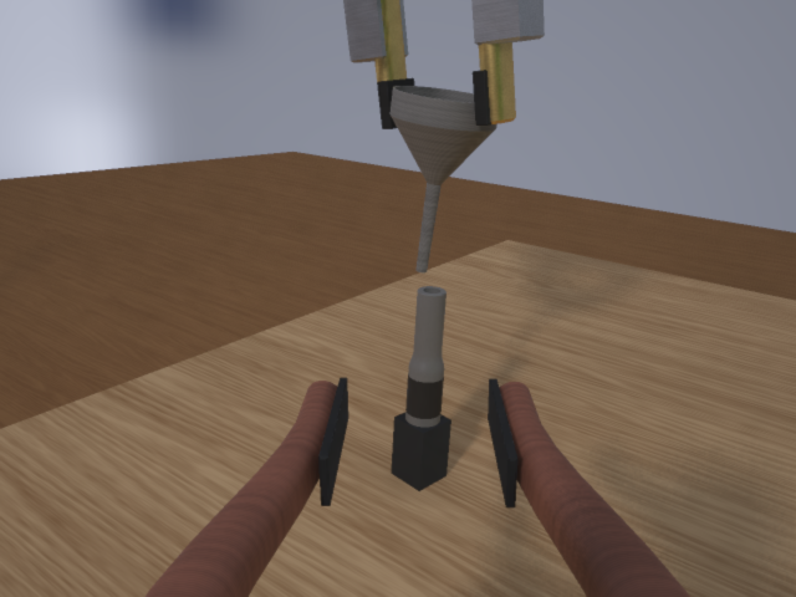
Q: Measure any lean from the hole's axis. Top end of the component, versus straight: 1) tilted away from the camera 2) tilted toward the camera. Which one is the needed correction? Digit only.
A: 1
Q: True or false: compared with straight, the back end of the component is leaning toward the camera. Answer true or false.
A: true
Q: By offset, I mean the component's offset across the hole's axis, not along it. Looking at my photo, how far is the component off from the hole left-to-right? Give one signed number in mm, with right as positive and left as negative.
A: -5 mm
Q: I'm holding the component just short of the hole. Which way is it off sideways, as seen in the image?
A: Left.
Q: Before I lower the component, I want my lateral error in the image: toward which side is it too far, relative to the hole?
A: The left.
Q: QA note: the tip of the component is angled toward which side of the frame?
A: Left
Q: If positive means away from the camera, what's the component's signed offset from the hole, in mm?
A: +11 mm
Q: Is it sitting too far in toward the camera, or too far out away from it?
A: Too far out away from it
